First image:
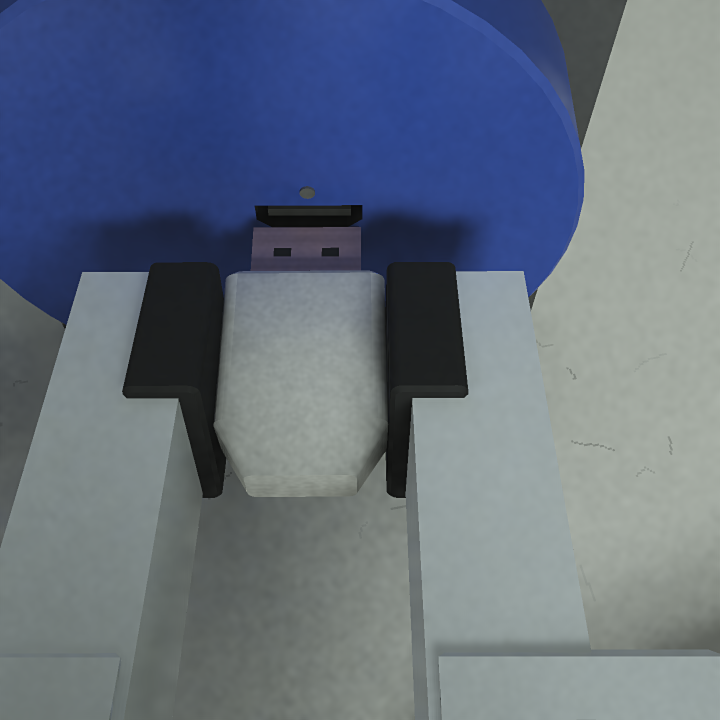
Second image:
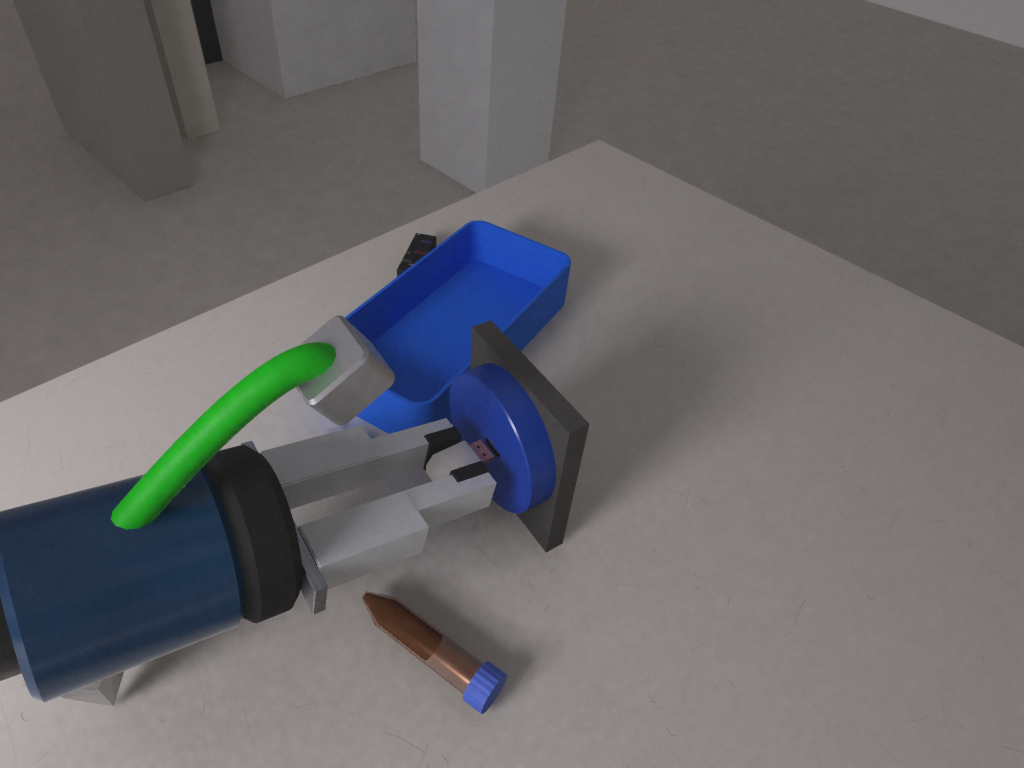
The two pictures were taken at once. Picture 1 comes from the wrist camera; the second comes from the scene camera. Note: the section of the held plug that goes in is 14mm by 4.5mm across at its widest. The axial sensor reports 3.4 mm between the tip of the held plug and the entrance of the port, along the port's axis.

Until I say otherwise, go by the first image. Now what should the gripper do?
It's lined up and straight, so push it straight in.
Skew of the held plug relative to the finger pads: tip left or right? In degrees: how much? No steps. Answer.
0°
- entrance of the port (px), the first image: (309, 216)
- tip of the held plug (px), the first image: (308, 236)
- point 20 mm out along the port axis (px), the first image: (305, 344)
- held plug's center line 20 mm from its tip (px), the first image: (304, 367)
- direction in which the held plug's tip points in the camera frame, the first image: [-0.01, -0.87, 0.50]
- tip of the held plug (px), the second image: (487, 450)
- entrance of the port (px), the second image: (492, 448)
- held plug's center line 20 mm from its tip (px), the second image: (456, 464)
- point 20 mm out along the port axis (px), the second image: (461, 462)
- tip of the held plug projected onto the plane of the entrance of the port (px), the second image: (492, 447)
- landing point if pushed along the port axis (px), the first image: (308, 216)
